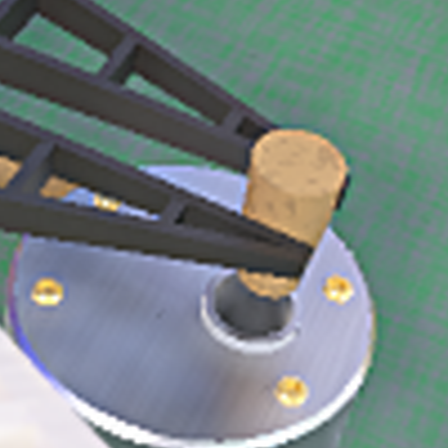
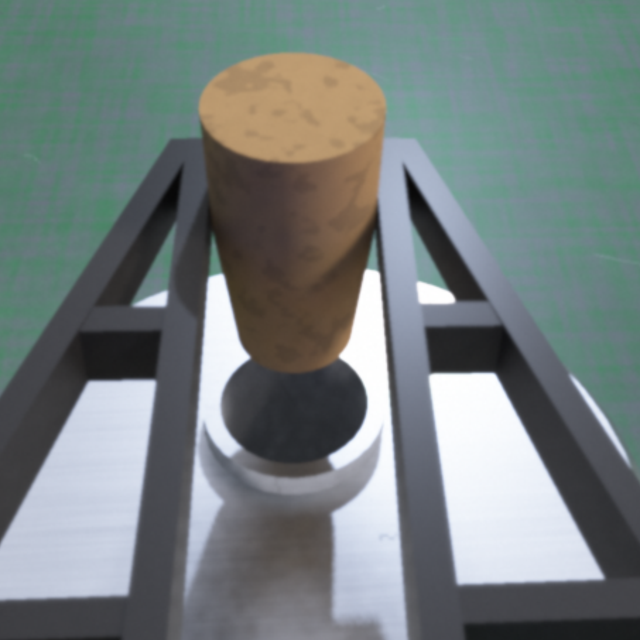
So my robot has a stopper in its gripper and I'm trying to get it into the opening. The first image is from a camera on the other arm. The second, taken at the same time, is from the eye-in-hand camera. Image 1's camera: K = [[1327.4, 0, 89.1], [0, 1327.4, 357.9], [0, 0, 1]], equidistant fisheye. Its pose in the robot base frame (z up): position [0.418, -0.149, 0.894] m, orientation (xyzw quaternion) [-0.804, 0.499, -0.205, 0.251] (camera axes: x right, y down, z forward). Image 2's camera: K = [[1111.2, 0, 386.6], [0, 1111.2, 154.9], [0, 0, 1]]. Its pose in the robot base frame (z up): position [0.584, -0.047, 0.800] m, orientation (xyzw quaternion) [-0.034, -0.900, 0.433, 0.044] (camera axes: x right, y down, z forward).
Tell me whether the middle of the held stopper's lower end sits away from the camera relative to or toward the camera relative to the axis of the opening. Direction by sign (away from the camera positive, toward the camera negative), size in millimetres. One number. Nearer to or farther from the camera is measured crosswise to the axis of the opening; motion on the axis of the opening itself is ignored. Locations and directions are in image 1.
-0.3
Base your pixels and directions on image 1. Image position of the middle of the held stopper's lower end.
x=269, y=272
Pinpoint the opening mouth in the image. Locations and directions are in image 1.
x=253, y=303
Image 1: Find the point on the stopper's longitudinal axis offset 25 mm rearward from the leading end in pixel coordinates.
x=296, y=174
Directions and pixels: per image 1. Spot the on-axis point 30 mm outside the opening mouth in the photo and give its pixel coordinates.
x=283, y=191
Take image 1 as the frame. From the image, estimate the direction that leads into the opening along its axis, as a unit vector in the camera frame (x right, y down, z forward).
[-0.08, 0.61, 0.79]
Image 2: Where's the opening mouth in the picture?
x=294, y=401
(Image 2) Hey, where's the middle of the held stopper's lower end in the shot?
x=295, y=328
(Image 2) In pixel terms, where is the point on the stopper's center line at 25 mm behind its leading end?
x=293, y=132
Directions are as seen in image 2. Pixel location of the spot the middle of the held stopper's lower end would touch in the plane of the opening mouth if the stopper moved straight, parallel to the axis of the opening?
x=295, y=390
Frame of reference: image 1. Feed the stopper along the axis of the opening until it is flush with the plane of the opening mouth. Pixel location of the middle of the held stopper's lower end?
x=260, y=306
